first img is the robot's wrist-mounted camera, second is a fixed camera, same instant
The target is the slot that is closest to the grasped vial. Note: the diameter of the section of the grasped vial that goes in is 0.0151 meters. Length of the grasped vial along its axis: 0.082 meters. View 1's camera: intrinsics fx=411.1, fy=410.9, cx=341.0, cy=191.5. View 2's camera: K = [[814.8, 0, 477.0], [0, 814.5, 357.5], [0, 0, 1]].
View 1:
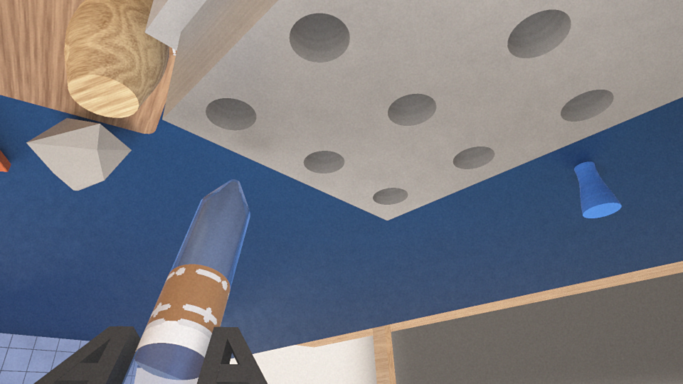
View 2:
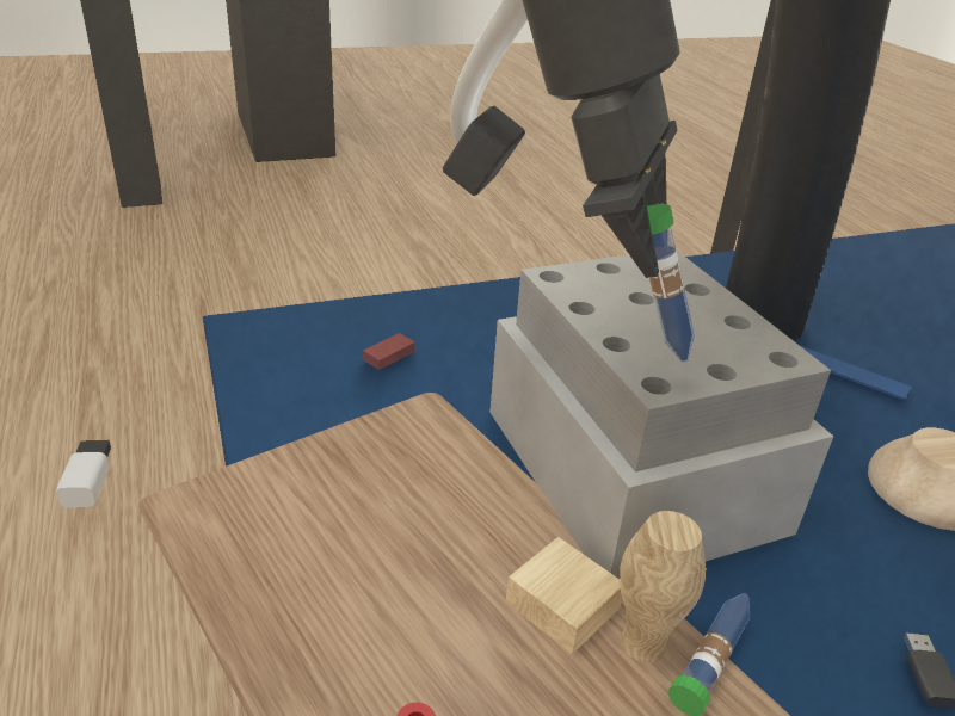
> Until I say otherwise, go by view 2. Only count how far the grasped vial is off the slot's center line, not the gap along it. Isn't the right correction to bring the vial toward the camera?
No
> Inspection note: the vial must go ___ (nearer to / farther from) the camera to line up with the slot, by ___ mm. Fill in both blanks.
Farther from, 1 mm
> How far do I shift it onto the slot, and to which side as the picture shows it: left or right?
11 mm to the left
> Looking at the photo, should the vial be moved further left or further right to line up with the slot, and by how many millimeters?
Further left, 11 mm
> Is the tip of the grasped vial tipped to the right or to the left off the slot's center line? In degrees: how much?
22° right
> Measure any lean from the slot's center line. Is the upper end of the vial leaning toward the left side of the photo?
Yes
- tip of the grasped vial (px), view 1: (234, 183)
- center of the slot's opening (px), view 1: (231, 115)
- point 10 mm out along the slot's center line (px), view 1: (228, 140)
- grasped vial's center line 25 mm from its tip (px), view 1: (215, 239)
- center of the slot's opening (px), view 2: (656, 385)
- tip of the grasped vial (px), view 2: (684, 360)
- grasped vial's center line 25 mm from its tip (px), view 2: (674, 318)
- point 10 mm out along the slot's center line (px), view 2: (659, 369)
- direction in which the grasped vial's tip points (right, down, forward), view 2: [0.31, 0.84, 0.46]
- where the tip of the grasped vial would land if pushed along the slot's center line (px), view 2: (677, 391)
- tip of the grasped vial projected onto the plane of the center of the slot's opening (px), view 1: (239, 135)
